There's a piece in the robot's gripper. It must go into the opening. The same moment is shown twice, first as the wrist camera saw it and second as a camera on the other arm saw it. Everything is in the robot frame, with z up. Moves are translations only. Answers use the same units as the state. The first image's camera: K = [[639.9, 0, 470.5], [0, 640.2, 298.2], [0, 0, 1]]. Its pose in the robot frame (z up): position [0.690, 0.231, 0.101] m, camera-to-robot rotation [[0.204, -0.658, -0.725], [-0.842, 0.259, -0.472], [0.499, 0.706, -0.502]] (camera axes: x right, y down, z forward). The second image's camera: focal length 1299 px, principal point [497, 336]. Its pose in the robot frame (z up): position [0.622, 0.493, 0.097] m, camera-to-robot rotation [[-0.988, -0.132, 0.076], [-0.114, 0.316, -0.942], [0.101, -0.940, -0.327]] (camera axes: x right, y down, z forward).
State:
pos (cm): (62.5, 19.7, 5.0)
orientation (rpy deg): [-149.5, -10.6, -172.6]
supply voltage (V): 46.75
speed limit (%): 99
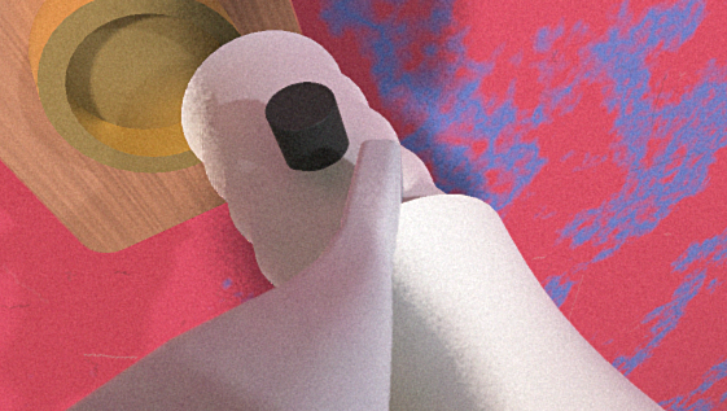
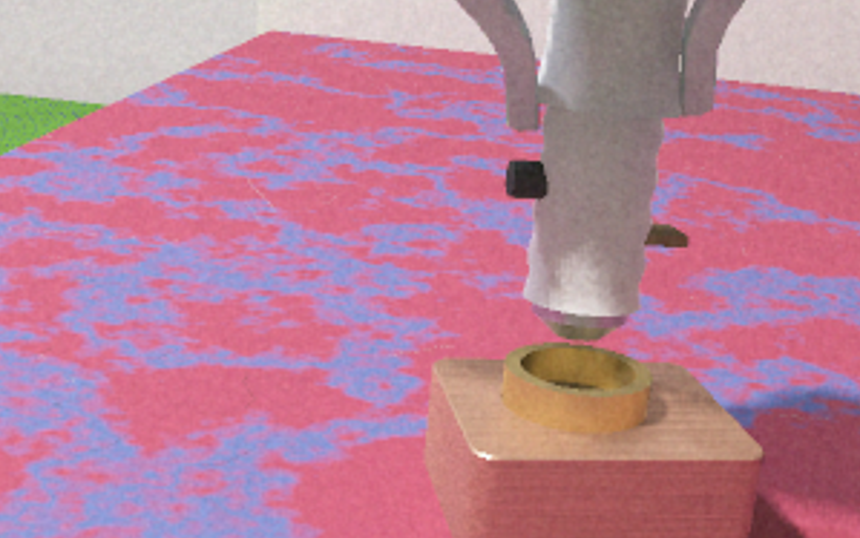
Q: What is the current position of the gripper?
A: (62.5, 19.7, 5.0)

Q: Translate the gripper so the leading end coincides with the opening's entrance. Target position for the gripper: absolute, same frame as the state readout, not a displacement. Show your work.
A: Now at (62.5, 19.7, 5.0)
Move by (-0.2, 1.4, -0.3)
x: 62.5 - 0.2 = 62.3
y: 19.7 + 1.4 = 21.1
z: 5.0 - 0.3 = 4.7
Answer: (62.3, 21.1, 4.7)

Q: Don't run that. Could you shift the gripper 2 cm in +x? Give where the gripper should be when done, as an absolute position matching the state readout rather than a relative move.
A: (64.5, 19.7, 5.0)
